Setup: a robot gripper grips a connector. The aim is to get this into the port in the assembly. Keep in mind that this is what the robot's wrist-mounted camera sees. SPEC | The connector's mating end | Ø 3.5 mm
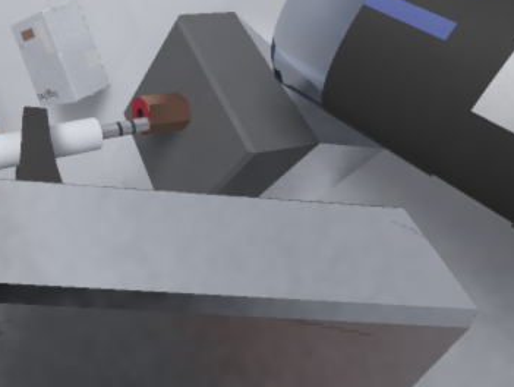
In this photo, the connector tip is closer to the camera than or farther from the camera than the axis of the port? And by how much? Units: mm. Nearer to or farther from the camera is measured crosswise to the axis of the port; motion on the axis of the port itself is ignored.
4 mm closer
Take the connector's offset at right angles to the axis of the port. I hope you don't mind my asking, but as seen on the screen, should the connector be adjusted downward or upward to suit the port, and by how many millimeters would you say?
Upward, 2 mm
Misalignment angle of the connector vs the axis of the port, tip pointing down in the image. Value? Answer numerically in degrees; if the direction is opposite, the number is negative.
-3
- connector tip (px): (147, 123)
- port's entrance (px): (140, 115)
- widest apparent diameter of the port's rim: 15 px
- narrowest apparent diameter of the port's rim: 7 px
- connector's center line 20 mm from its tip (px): (72, 137)
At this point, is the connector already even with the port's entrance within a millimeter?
yes
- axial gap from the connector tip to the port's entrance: 0 mm
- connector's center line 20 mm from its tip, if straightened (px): (72, 133)
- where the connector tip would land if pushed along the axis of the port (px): (148, 123)
